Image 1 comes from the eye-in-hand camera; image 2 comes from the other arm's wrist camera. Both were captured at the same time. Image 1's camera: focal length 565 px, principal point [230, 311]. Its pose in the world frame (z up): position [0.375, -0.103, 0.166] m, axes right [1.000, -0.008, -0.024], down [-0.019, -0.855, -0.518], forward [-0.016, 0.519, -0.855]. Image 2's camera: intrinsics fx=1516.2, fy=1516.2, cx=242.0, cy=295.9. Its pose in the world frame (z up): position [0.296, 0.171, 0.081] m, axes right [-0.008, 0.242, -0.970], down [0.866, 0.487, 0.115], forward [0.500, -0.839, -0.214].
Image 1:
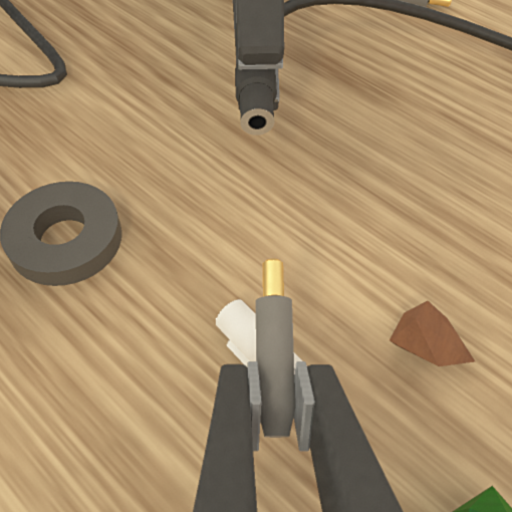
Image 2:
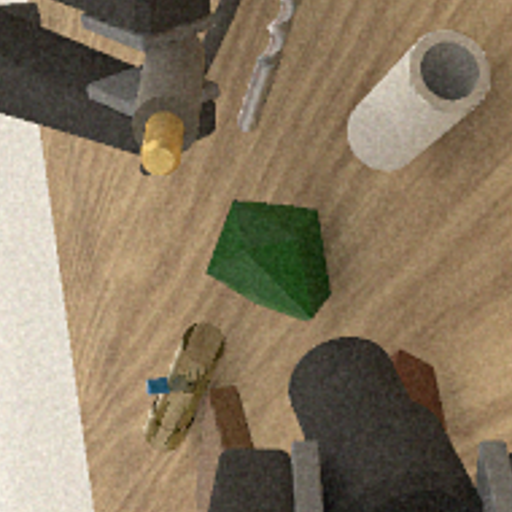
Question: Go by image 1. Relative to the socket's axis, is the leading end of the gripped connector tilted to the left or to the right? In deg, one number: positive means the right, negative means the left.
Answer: +1

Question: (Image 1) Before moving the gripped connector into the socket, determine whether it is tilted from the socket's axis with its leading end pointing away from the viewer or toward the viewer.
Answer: toward

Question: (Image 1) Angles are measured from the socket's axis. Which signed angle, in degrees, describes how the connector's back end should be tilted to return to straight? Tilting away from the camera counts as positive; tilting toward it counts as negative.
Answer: -12°

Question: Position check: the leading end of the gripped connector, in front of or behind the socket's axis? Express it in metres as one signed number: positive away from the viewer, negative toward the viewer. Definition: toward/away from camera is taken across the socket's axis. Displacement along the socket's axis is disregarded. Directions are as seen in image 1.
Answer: -0.010

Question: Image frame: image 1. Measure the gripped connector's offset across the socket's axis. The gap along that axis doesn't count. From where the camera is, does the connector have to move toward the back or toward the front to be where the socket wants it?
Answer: back
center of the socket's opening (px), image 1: [257, 122]
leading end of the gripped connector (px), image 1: [272, 261]
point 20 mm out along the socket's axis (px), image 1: [259, 168]
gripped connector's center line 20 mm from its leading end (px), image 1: [274, 335]
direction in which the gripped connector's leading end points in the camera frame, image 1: [0.00, -0.96, 0.28]
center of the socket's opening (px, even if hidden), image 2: [341, 383]
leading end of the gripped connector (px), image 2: [160, 160]
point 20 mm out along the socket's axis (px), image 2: [299, 288]
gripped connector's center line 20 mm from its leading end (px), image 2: [168, 101]
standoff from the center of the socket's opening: 0.061 m
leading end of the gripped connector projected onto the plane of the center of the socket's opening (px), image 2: [245, 409]
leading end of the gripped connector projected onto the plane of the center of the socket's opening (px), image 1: [264, 97]
